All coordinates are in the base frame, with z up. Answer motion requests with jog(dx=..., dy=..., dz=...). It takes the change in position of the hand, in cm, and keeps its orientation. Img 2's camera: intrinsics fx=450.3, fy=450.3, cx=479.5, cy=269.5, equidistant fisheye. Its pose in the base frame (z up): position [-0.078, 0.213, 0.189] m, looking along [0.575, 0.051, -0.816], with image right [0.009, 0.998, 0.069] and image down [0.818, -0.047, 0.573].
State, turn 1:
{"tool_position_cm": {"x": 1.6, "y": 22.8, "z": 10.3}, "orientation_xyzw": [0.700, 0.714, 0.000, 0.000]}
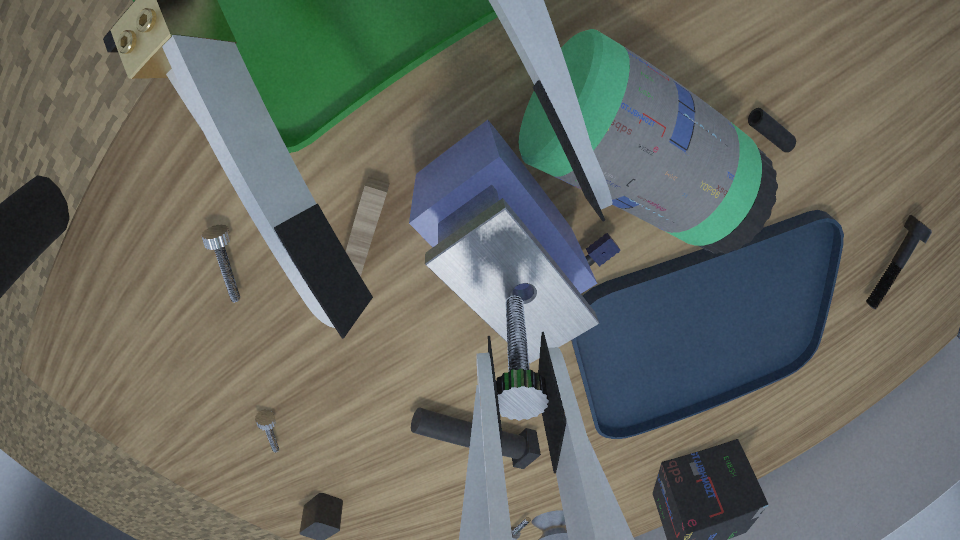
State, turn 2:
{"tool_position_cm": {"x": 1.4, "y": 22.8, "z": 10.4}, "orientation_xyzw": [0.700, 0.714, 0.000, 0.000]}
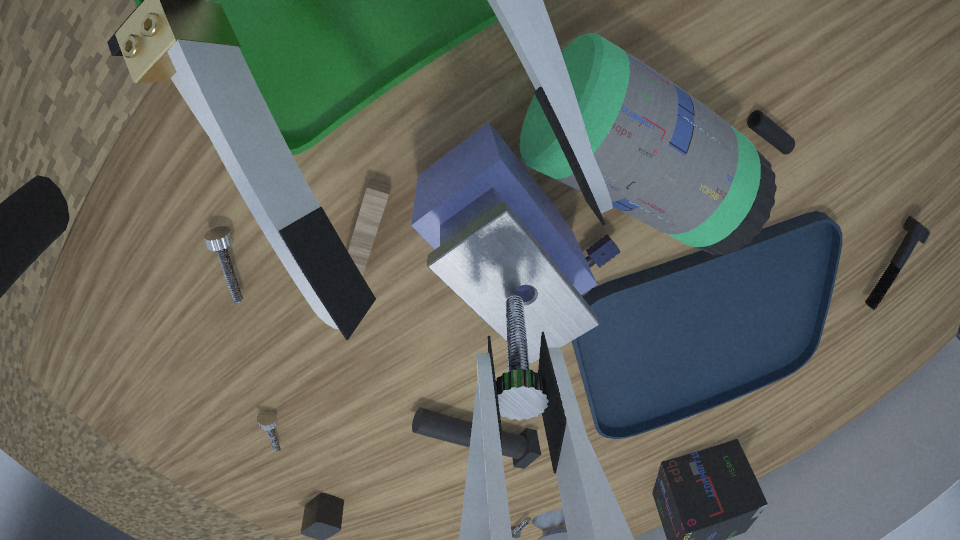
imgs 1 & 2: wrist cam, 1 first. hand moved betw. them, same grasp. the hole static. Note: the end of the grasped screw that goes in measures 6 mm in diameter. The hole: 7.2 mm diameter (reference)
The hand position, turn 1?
{"x": 1.6, "y": 22.8, "z": 10.3}
